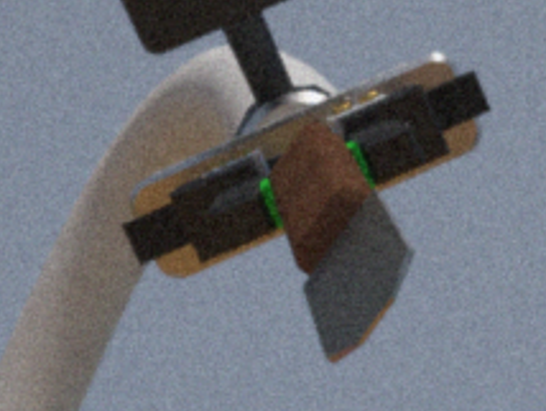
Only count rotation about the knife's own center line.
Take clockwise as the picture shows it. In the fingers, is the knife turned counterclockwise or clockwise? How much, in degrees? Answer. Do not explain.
counterclockwise, 31 degrees
